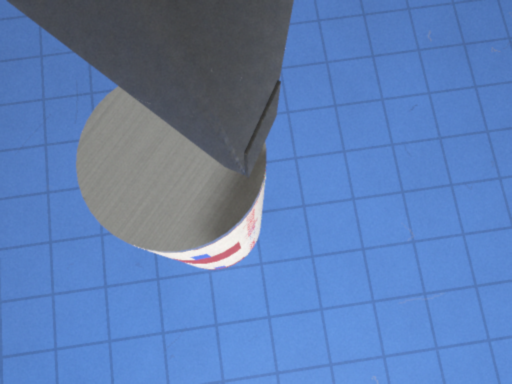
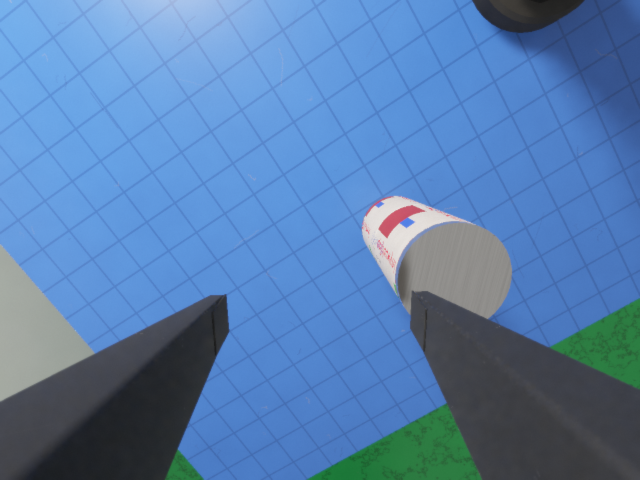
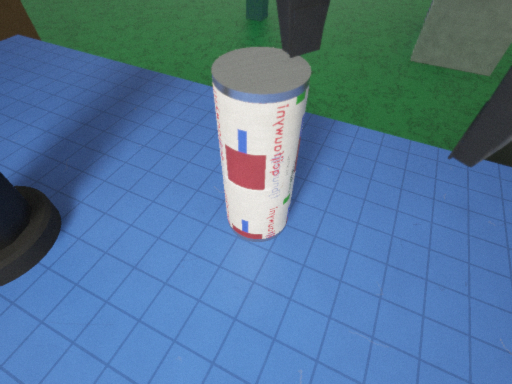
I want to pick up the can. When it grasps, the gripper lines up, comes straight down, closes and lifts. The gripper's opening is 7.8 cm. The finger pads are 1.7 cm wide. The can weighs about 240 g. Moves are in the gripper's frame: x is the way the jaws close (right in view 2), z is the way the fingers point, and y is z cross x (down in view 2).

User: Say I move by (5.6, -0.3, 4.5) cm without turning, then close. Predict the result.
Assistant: It's held firmly, and lifts cleanly.
